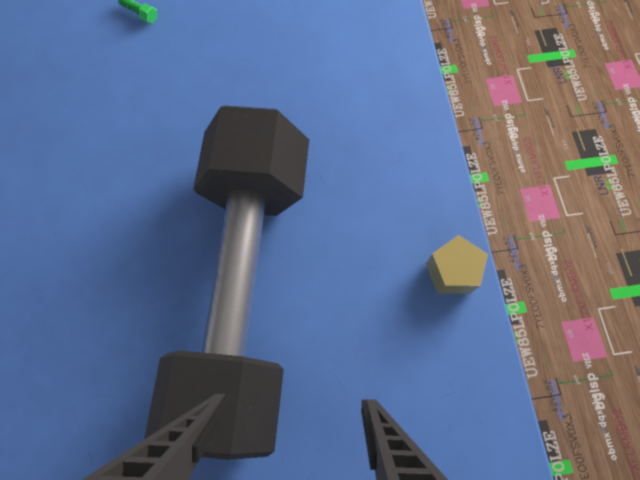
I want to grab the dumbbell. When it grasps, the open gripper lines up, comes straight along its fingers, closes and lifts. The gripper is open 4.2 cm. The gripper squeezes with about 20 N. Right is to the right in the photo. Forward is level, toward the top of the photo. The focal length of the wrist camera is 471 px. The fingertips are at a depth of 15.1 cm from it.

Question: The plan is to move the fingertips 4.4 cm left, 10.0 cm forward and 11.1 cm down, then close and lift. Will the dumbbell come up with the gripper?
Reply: No.

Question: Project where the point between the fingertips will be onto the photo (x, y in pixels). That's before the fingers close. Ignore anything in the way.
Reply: (238, 231)

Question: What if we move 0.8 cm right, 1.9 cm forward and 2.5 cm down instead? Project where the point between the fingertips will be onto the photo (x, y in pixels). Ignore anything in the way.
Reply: (321, 350)

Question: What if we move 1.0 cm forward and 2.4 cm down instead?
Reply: (301, 376)

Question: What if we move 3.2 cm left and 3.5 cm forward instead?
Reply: (205, 296)

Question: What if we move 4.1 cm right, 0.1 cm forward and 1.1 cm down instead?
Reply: (417, 399)

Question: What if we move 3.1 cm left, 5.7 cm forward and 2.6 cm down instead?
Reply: (225, 258)

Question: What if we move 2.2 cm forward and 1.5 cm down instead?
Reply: (299, 339)

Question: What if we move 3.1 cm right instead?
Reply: (393, 403)
